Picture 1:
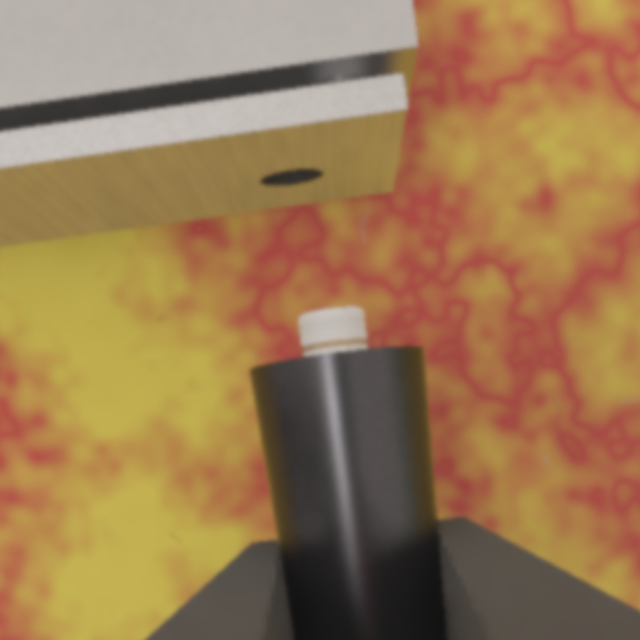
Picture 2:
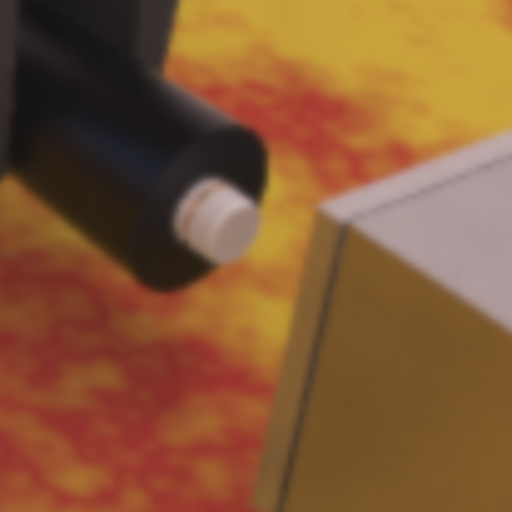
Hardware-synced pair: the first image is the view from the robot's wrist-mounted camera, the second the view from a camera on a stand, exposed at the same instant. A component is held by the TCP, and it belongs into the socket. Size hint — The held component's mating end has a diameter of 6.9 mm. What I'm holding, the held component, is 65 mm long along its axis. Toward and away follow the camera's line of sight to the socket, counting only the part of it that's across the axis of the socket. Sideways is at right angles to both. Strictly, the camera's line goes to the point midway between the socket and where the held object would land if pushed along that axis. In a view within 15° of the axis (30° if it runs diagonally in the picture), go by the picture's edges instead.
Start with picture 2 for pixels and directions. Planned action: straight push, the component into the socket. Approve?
No. Move the component 2 mm toward the bottom of the picture and 5 mm away from the viewer. Then guide it straight in.
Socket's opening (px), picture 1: [291, 177]
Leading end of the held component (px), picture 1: [330, 313]
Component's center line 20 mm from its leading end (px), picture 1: [353, 498]
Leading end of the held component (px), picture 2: [235, 234]
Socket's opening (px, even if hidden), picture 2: [361, 347]
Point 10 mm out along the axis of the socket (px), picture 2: [286, 295]
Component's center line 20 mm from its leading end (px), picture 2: [98, 137]
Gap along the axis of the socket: 16 mm
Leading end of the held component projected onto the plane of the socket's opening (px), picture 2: [354, 315]
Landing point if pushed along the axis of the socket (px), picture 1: [310, 164]
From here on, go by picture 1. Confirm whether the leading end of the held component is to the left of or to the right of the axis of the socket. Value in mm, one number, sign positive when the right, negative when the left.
2
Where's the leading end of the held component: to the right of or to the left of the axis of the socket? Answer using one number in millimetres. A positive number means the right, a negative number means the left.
2
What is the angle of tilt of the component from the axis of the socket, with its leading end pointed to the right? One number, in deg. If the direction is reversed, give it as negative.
0
